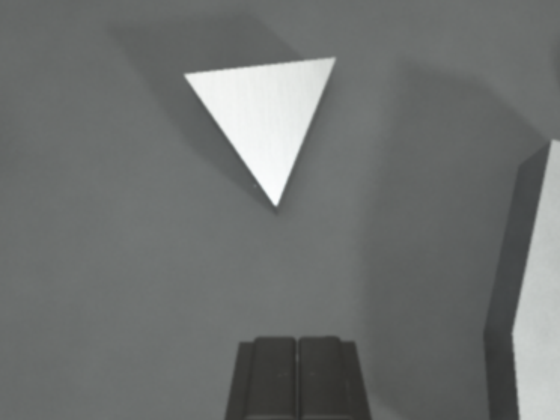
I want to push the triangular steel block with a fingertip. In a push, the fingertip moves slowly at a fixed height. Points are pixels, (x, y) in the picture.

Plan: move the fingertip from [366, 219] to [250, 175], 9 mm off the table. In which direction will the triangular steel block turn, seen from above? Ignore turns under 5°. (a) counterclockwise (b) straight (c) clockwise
c
